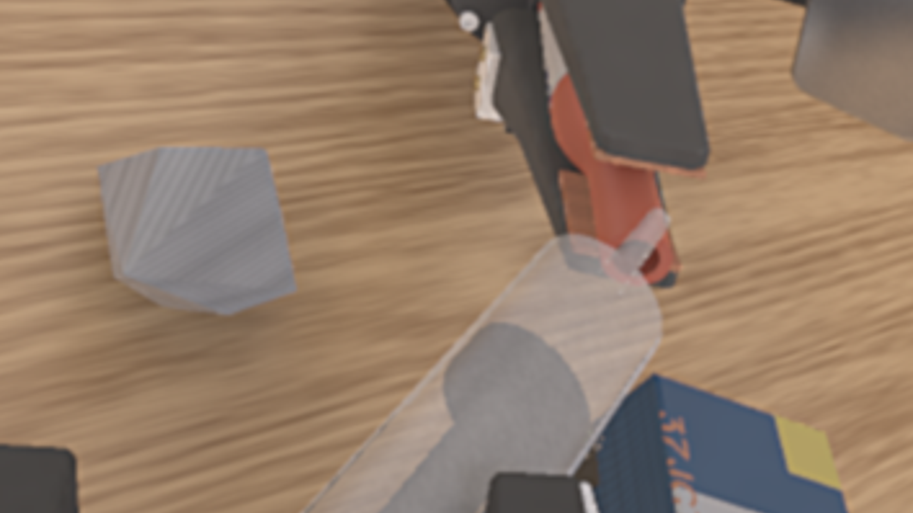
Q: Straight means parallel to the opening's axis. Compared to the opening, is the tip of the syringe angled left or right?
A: Right.
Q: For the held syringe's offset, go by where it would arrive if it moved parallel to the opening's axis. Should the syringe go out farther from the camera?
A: Yes
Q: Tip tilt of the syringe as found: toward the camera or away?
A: As found, the tip is tilted 12° away from the camera.
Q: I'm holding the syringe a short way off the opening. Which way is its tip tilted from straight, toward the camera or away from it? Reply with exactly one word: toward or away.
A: away
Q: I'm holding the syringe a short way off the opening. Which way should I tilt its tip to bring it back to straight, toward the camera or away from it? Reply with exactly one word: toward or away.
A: toward
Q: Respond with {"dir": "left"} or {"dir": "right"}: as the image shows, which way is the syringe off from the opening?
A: {"dir": "right"}
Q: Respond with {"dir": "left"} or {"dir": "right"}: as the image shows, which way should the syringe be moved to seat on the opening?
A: {"dir": "left"}
